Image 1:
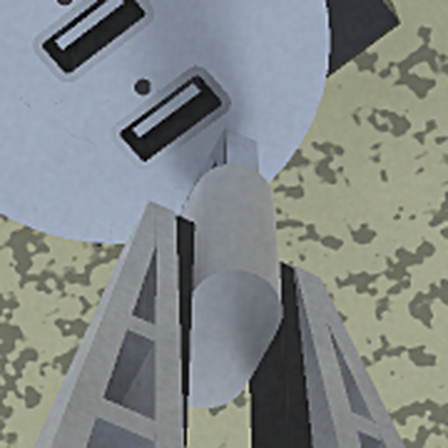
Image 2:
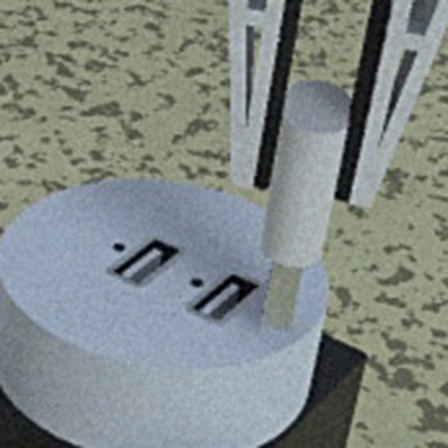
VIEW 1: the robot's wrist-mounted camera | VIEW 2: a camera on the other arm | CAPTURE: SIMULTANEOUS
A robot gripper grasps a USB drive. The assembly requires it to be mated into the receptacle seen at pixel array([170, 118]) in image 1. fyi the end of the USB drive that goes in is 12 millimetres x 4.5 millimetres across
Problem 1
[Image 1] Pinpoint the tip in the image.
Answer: [219, 174]
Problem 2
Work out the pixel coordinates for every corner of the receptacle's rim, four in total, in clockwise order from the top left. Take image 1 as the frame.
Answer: [117, 133], [197, 73], [223, 103], [144, 163]
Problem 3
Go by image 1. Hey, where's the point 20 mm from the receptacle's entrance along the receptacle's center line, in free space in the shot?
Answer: [163, 196]
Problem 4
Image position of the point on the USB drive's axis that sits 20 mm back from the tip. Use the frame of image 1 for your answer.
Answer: [219, 260]
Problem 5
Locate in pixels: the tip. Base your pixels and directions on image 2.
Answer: [278, 306]
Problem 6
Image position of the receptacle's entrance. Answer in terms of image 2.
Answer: [225, 296]
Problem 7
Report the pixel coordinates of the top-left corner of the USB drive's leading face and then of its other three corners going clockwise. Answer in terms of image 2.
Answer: [267, 282], [296, 287], [290, 331], [260, 326]
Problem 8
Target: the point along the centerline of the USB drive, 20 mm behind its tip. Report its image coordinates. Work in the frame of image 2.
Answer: [300, 194]
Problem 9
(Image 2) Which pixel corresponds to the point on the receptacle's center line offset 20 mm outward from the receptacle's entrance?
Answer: [244, 186]
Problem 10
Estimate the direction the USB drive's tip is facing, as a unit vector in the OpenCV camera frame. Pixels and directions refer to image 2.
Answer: [-0.08, 0.78, 0.62]
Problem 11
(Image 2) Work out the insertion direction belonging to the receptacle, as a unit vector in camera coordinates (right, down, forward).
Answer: [-0.08, 0.78, 0.62]
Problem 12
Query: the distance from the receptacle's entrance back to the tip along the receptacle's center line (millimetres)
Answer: 2.1
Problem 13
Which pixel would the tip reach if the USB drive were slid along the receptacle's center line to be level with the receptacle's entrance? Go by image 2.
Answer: [276, 317]
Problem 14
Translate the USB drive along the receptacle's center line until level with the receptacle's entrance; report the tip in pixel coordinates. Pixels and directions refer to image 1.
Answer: [219, 167]
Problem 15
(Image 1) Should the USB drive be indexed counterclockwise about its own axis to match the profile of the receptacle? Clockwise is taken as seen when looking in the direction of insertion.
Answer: No
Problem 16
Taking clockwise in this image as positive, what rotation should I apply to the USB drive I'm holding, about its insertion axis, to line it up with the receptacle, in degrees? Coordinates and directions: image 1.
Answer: +25°
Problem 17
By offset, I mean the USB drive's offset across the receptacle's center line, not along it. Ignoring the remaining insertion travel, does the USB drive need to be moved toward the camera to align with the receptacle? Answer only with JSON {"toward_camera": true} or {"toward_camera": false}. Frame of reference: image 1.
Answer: {"toward_camera": true}
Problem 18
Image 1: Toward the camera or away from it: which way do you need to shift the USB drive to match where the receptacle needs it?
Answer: Toward
